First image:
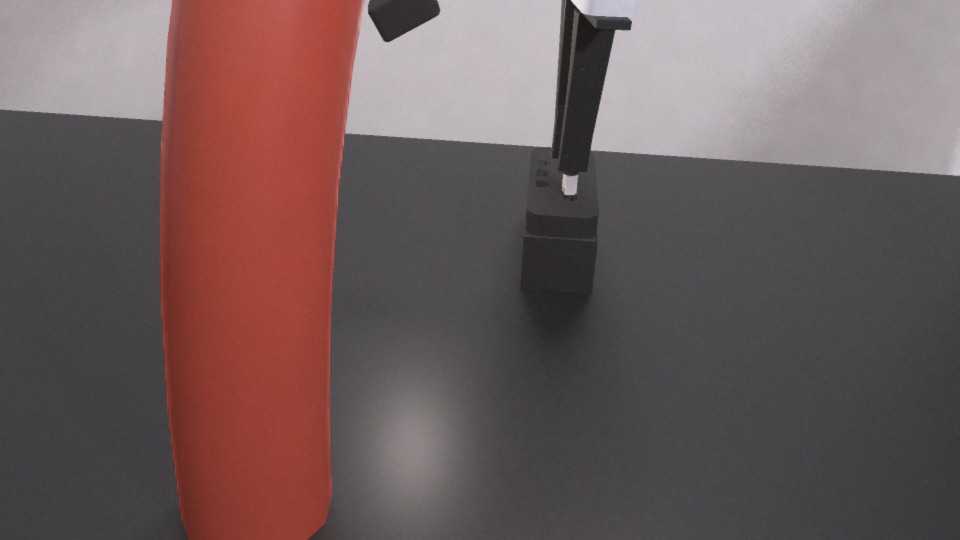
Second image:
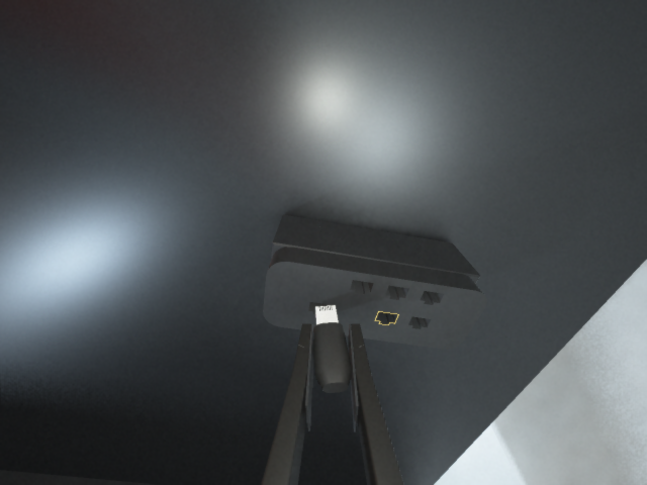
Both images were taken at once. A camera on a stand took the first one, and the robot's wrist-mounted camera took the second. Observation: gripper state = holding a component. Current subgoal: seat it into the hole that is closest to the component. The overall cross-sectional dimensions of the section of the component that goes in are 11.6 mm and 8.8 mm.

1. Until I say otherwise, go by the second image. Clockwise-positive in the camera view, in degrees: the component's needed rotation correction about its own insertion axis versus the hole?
11°
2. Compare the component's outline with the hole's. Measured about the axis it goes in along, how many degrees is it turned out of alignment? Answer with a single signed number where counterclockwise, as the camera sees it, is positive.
+11 degrees
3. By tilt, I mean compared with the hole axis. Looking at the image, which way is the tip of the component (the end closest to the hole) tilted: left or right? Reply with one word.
left
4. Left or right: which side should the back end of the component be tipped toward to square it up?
Left
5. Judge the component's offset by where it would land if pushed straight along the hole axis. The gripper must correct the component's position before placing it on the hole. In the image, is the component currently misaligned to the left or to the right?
To the right
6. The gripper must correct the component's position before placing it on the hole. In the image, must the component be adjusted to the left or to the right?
To the left
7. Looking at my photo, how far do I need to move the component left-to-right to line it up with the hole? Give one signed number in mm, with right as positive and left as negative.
-4 mm
